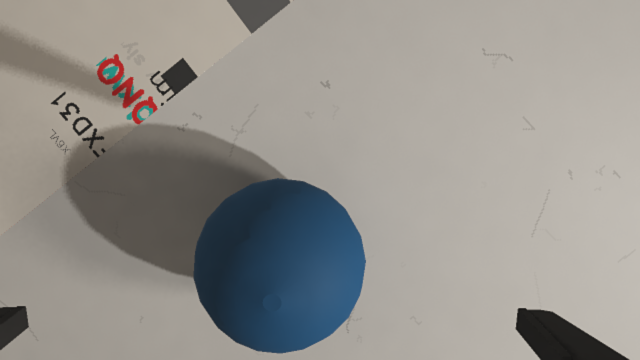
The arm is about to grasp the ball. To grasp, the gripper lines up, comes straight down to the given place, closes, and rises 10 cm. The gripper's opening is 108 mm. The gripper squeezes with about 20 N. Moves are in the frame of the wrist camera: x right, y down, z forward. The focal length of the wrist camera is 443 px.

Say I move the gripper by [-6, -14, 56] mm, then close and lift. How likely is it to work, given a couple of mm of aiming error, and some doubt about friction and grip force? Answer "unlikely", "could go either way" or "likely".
could go either way

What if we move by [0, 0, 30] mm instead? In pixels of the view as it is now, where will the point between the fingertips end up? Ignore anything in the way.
[283, 284]
